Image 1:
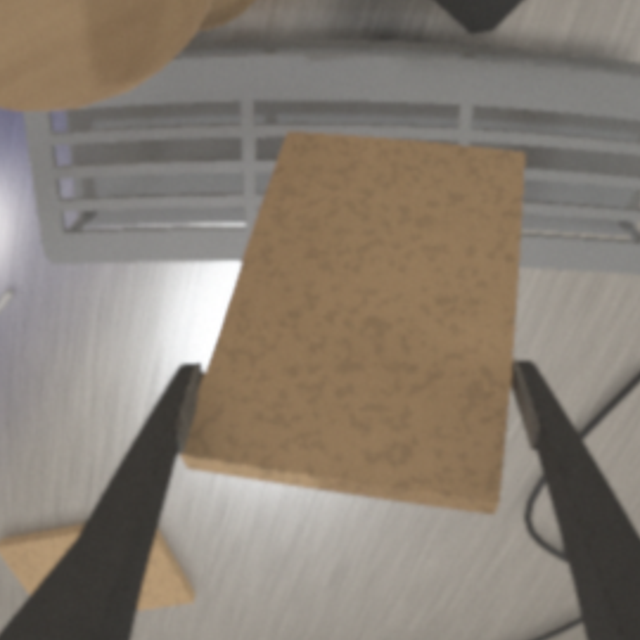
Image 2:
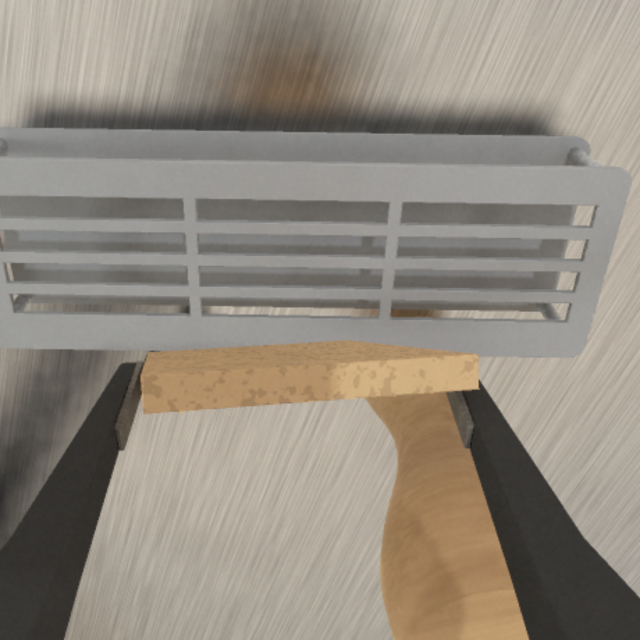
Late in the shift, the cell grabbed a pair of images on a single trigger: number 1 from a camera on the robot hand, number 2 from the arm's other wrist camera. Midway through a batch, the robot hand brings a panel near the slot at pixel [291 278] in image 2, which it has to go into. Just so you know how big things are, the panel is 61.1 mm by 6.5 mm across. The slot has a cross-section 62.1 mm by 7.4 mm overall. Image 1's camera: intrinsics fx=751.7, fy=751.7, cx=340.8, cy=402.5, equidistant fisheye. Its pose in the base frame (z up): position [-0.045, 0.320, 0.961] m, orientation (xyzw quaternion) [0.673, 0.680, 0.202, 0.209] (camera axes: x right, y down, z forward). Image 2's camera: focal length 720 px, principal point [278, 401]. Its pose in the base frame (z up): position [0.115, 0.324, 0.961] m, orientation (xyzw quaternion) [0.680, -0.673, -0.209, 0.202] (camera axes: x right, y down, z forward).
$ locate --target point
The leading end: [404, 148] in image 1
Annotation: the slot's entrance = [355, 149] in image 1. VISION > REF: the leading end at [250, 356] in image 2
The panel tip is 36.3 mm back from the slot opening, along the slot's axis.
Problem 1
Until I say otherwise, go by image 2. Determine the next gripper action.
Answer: Swing the panel's back end 8.8 degrees left and 27.8 degrees away from the camera, pivoting on its leading end. Move the panel 11.9 mm right and 10.3 mm towards the camera. Then guide it straight in.

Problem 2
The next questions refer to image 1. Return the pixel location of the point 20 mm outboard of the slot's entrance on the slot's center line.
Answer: [356, 166]

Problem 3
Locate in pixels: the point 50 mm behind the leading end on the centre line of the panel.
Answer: [373, 300]

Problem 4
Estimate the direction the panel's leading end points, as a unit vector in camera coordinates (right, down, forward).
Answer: [0.19, -0.86, 0.47]

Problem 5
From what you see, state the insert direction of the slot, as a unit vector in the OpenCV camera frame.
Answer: [0.01, -0.56, 0.83]

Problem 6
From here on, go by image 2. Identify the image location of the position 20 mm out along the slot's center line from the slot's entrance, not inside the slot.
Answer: [291, 304]

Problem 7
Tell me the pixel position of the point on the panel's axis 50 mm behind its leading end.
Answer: [276, 367]

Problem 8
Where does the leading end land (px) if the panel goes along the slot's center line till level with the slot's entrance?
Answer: [255, 304]

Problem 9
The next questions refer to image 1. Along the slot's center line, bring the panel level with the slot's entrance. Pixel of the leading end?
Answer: [396, 119]
